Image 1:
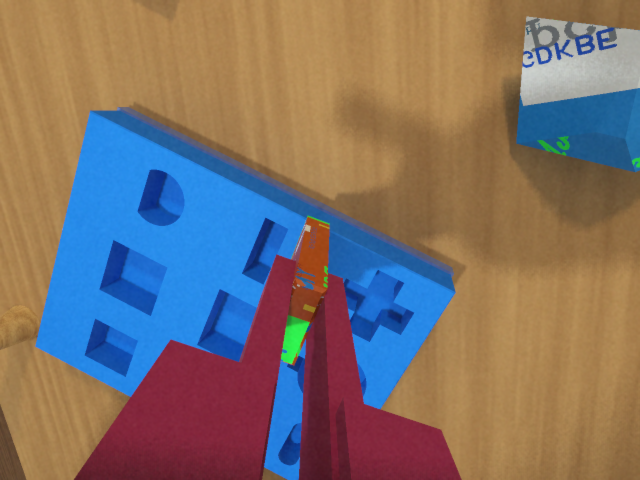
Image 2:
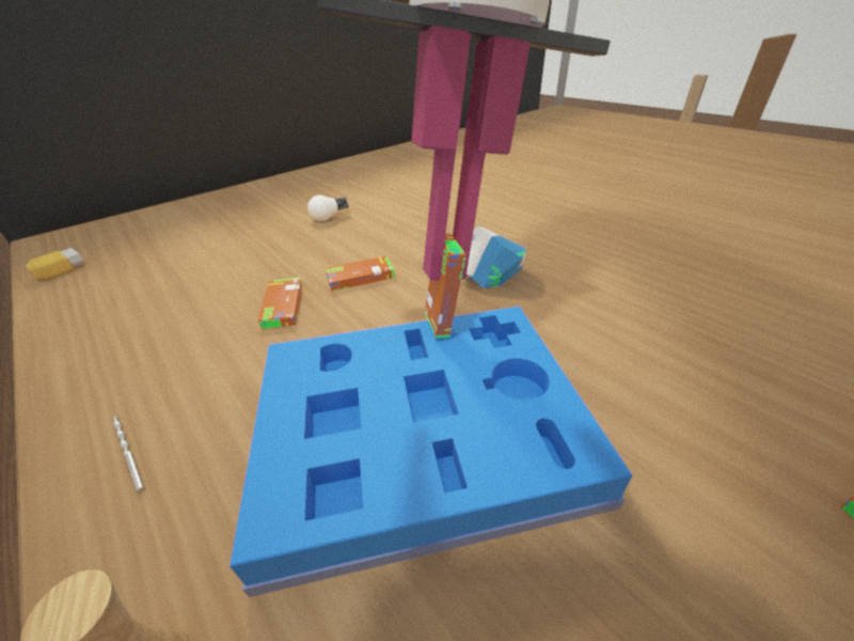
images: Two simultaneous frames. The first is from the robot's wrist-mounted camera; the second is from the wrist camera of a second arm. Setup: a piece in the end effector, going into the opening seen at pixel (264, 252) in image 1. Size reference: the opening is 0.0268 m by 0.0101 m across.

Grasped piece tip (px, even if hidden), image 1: (307, 248)
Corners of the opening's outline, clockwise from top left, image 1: (265, 217), (288, 229), (263, 284), (241, 273)
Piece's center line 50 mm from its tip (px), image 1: (296, 315)
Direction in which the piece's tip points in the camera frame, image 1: [0.04, -0.36, 0.93]
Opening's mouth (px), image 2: (415, 343)
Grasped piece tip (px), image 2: (436, 325)
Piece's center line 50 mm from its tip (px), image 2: (449, 251)
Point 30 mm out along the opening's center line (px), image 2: (412, 301)
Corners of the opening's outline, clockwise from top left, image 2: (403, 330), (419, 328), (428, 357), (411, 360)
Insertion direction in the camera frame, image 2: [0.03, 0.80, 0.60]
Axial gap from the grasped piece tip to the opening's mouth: 2.2 mm
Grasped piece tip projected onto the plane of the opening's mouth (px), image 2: (436, 328)
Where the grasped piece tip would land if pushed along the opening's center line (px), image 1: (308, 246)
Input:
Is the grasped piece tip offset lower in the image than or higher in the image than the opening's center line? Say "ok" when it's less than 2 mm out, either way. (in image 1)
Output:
Higher
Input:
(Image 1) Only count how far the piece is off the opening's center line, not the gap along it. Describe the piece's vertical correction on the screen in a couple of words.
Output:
Move it down
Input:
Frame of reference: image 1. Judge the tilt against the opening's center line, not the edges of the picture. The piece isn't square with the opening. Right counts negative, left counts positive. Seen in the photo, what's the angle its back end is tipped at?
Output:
-9°
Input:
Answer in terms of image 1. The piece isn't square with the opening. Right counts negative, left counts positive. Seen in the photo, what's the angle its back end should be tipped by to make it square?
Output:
9°
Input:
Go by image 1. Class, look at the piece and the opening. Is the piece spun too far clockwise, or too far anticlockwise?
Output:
anticlockwise
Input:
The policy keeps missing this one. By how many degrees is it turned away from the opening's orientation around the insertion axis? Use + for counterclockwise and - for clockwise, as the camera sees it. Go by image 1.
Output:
3°
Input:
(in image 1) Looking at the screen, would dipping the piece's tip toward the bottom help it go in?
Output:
Yes
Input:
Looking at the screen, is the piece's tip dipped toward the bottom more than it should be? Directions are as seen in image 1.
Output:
No
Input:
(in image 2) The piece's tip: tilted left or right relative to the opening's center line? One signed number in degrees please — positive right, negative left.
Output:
-9
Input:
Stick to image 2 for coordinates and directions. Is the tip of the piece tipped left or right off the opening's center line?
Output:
Left
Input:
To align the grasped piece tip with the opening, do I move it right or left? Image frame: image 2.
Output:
Left
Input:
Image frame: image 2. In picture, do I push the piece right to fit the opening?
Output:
No
